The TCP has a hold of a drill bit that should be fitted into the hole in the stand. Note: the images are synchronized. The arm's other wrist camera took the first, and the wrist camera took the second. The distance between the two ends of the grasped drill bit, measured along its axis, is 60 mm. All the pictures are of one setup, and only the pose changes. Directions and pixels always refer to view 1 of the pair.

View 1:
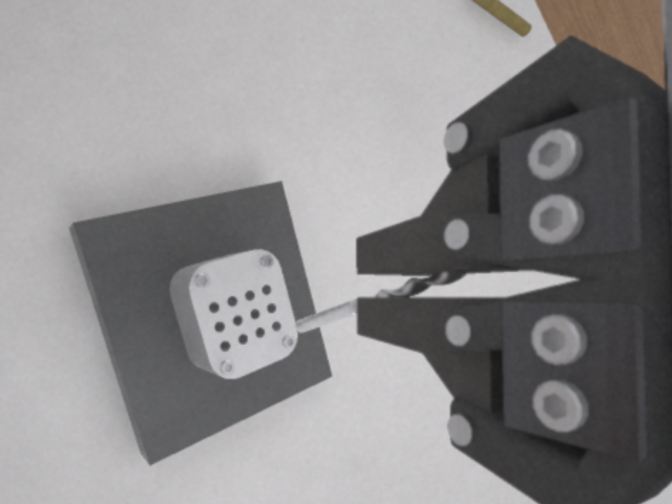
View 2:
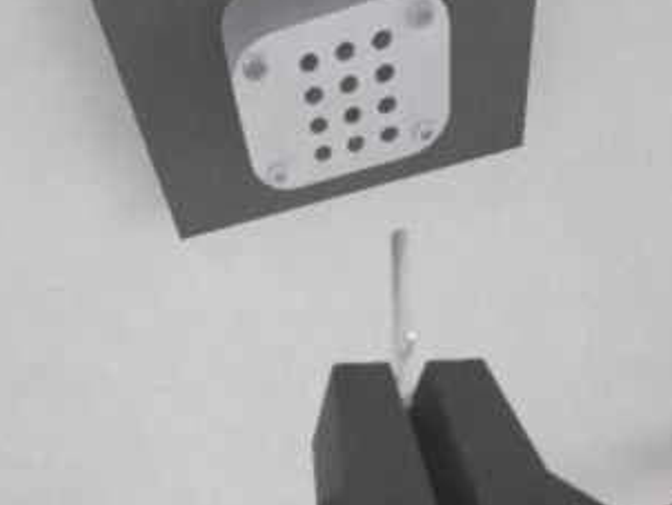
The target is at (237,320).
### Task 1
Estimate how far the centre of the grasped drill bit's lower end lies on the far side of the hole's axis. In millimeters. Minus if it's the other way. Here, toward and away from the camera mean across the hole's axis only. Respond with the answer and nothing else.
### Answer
1
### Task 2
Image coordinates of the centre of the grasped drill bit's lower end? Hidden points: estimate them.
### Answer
(300,326)
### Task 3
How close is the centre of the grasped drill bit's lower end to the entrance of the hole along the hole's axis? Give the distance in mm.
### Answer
43 mm

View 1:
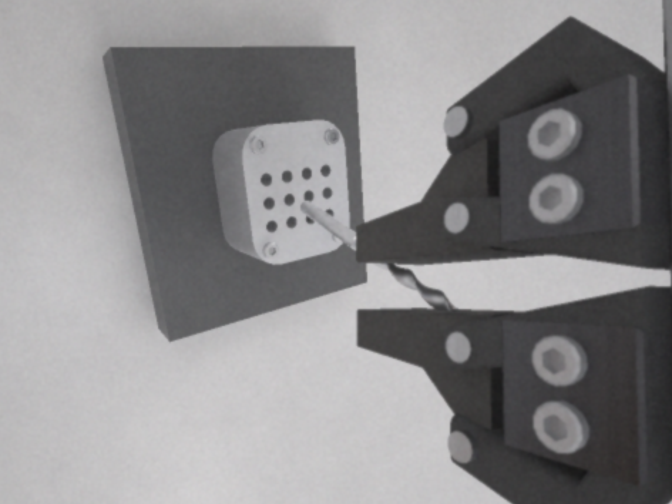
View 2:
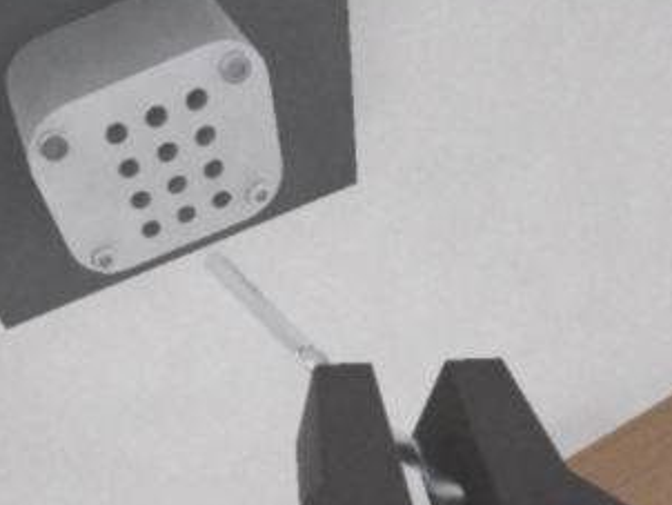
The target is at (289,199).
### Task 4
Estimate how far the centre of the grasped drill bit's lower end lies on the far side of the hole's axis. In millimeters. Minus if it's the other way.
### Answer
-4
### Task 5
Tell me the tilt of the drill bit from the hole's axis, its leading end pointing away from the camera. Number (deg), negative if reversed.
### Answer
-1
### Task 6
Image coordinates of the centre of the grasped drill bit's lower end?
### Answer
(305,206)
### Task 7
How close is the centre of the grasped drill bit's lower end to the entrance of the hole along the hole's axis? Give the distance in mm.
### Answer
17 mm

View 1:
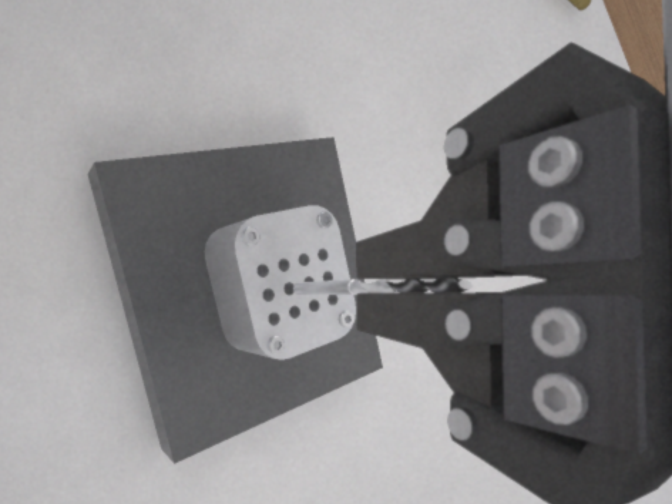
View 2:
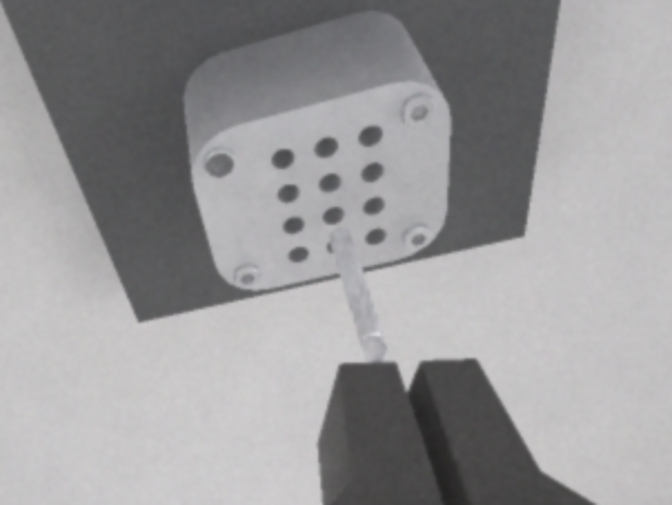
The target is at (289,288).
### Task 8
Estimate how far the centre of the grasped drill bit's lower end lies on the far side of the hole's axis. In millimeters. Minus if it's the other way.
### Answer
0
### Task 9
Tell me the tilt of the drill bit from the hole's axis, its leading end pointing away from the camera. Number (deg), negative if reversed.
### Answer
0
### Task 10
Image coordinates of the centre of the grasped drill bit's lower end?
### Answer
(298,288)
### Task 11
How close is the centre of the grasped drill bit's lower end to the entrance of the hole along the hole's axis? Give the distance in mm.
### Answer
5 mm

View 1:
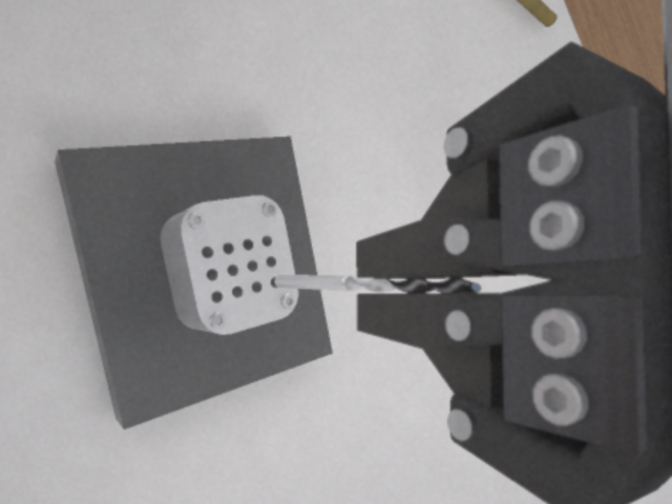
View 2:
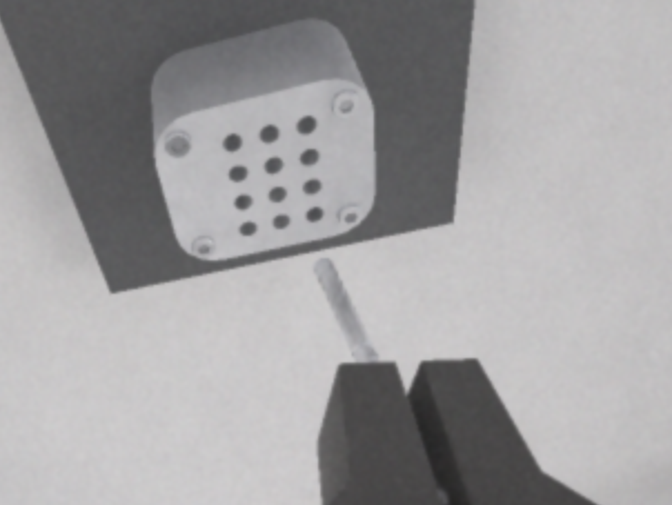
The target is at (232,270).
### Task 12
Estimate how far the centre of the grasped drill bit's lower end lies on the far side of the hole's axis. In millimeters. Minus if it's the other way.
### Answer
3
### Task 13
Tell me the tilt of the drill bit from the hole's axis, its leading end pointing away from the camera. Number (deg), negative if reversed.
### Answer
-10
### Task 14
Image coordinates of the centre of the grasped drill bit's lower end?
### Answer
(279,281)
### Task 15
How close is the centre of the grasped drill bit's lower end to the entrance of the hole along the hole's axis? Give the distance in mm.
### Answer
27 mm
